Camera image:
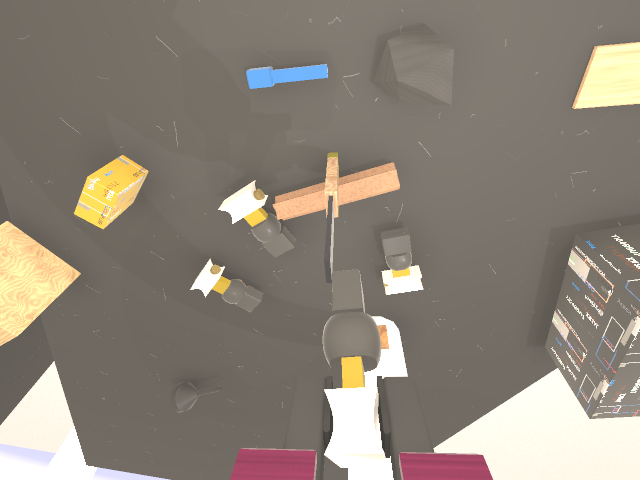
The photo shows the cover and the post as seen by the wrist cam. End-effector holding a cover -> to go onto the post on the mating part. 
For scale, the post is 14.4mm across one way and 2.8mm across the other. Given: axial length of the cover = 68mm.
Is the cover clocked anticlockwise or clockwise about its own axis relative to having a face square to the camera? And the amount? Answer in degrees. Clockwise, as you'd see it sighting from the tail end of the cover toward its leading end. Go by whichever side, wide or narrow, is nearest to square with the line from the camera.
5° anticlockwise

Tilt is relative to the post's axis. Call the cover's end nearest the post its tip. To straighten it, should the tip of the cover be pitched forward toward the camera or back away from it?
The tip should be pitched back away from the camera.

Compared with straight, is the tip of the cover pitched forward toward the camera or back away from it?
The tip is pitched forward toward the camera.

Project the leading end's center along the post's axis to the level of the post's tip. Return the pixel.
(348, 279)

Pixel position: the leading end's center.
(348, 284)

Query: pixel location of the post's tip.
(328, 272)

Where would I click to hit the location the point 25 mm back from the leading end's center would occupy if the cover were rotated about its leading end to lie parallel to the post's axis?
(349, 328)

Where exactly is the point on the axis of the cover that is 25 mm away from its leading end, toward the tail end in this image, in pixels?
(351, 335)

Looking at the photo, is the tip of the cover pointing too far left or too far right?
It's pointing too far left.

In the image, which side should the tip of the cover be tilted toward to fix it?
Right

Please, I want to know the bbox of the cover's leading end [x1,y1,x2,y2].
[331, 268, 363, 298]

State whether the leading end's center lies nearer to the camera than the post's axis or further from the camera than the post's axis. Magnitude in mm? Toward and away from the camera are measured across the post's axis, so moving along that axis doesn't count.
4.8 mm further

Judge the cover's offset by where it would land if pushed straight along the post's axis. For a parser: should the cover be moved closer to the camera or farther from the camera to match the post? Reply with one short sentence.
It should be moved closer to the camera.

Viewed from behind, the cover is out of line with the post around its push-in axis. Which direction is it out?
Counterclockwise

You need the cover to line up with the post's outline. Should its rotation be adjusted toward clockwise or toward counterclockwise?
It should be adjusted toward clockwise.

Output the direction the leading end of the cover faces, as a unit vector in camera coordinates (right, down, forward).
[0.00, -0.74, 0.67]
